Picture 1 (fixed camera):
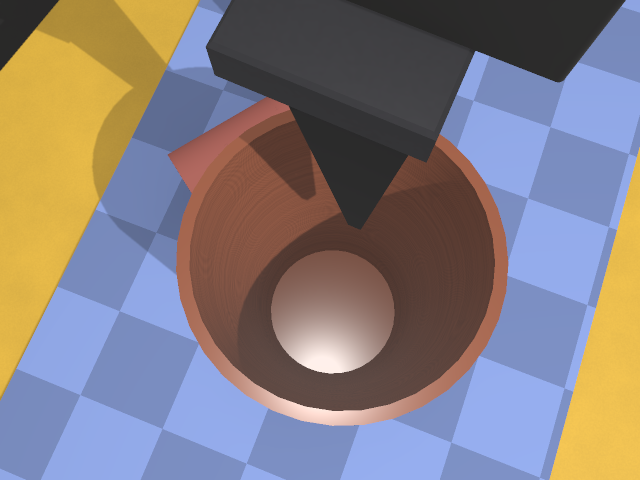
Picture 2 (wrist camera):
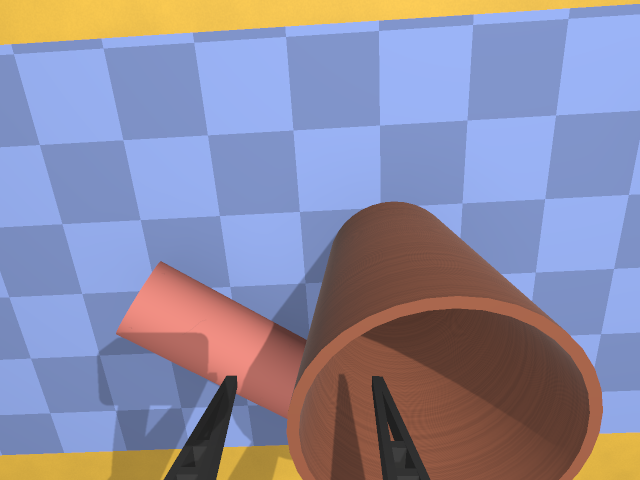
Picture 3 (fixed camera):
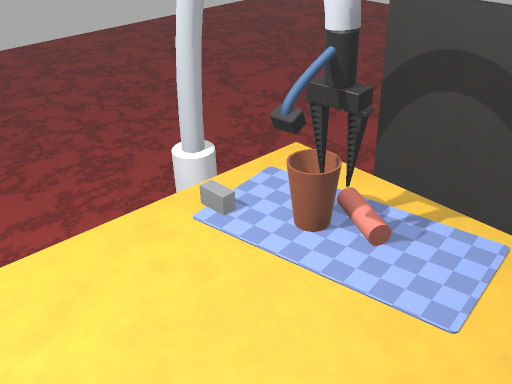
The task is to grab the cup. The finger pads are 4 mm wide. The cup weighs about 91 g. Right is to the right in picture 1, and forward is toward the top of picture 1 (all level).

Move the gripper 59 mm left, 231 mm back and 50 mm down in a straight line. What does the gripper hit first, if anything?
The cup
